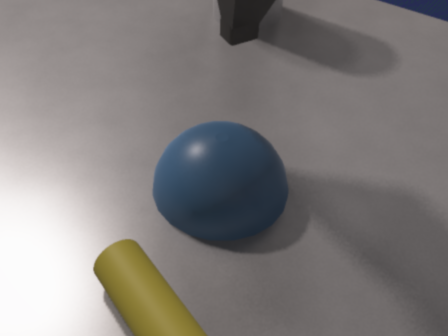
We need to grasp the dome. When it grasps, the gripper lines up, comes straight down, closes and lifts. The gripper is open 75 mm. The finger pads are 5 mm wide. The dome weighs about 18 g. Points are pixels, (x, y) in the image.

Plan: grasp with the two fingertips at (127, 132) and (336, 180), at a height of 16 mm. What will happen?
It slips out of the fingers as they lift.
